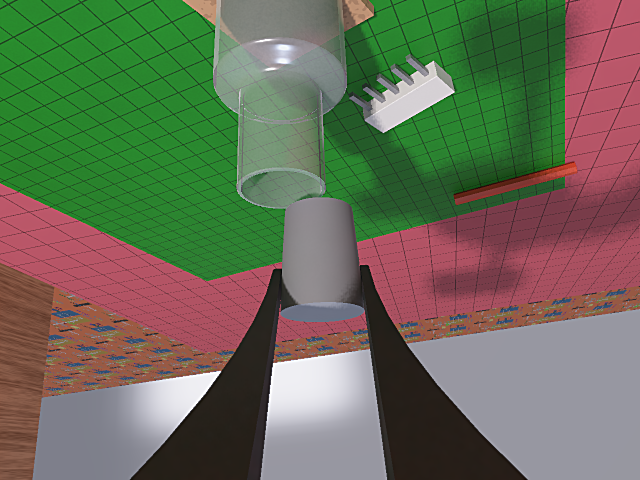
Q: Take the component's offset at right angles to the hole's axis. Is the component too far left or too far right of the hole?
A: right
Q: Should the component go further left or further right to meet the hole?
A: left
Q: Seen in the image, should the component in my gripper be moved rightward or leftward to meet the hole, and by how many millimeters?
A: Leftward, 12 mm
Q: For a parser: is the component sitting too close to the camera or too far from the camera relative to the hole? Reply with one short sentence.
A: It is too far from the camera.
